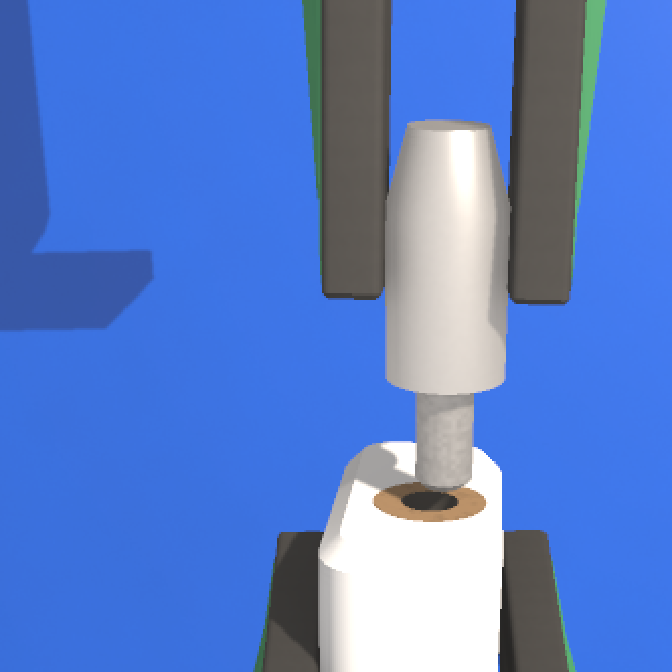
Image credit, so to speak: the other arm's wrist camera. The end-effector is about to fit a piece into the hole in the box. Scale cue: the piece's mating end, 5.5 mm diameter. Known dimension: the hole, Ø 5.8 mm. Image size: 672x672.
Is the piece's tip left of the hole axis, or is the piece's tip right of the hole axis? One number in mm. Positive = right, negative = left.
1.3
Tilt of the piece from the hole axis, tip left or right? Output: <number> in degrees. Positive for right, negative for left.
0.7
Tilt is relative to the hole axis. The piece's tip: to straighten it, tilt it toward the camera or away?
Toward, by 2.1°.
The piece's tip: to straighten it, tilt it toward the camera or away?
Toward, by 2.1°.
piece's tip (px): (443, 484)
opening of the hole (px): (429, 501)
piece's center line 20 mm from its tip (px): (446, 281)
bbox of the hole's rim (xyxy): [400, 491, 458, 511]
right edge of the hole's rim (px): (459, 502)
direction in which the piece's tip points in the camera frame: [-0.02, 0.92, 0.40]
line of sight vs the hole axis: 69.4 degrees
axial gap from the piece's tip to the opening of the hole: 2.0 mm
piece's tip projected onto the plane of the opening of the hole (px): (442, 503)
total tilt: 2.3 degrees
